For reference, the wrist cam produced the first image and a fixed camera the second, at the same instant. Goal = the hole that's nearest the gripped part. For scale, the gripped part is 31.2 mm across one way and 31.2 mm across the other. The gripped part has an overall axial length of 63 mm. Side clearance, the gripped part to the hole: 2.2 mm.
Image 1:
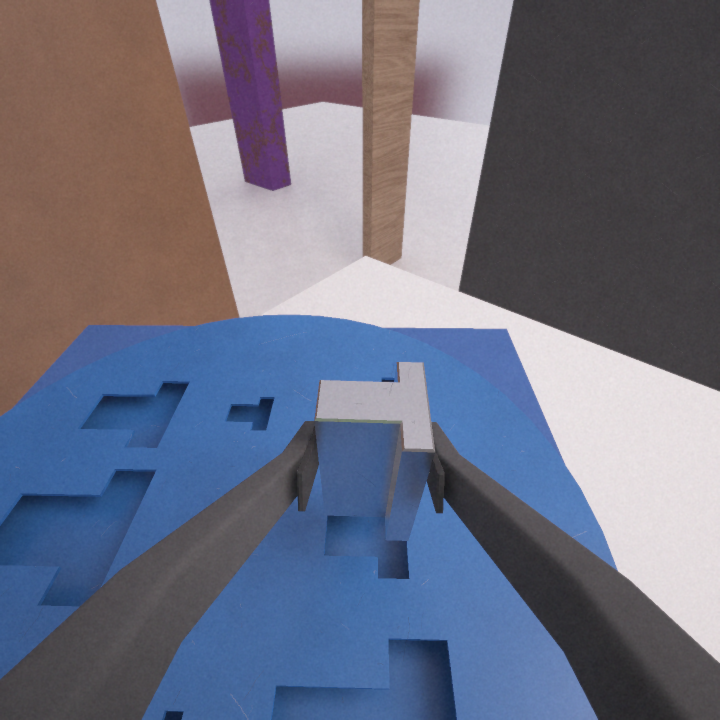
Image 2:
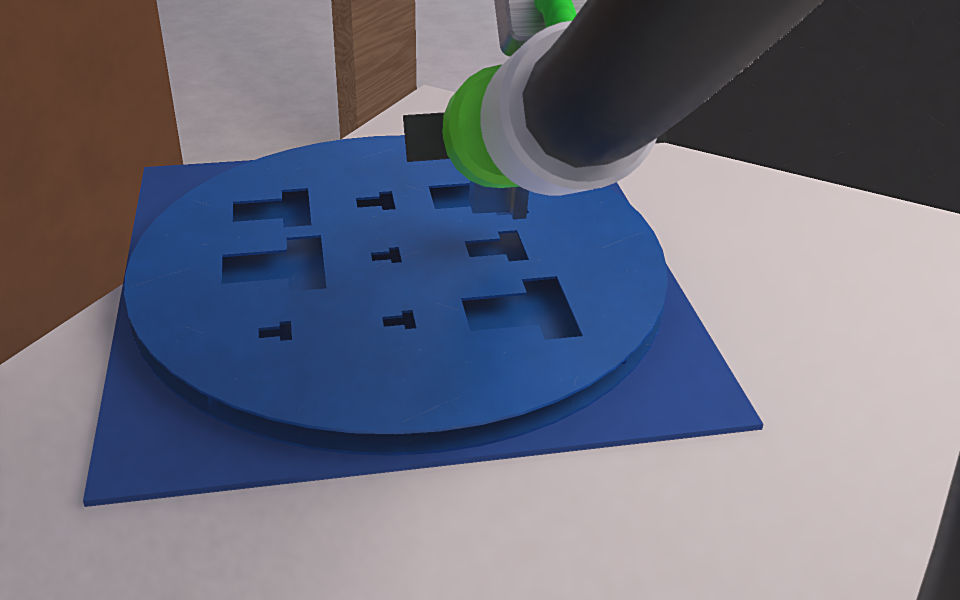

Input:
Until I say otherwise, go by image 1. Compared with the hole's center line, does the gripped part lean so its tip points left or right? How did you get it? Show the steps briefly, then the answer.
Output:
Tip at (366, 498)
50 mm back along its center line: (371, 426)
If it were straight, that would be at (366, 417)
The difference has a component of 4.5 px right
At about 3.28 px/mm, that's 4.5 / 3.28 = 1.4 mm
Its upper end leans asin(1.4 / 50) = 2° that way, so its tip points left
So: left

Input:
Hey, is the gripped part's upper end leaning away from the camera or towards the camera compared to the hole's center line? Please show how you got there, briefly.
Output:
Tip at (366, 498)
50 mm back along its center line: (371, 426)
If it were straight, that would be at (366, 417)
The difference has a component of 8.7 px towards the camera
At about 2.58 px/mm, that's 8.7 / 2.58 = 3.4 mm
Its upper end leans asin(3.4 / 50) = 4° that way, so its tip points away from the camera
So: towards
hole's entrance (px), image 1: (365, 534)
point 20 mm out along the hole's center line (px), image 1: (366, 512)
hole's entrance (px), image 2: (495, 246)
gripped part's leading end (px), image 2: (495, 206)
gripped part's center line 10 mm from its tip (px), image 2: (496, 192)
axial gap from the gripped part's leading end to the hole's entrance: 28.2 mm
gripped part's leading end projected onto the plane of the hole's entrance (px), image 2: (494, 245)
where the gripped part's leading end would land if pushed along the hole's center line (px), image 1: (365, 530)

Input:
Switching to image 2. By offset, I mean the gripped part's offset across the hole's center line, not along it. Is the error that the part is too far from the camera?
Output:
Yes

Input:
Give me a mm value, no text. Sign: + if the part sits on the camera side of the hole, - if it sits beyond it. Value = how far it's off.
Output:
-1.3

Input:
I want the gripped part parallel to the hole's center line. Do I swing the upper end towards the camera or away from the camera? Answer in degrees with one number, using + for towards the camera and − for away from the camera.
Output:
-3
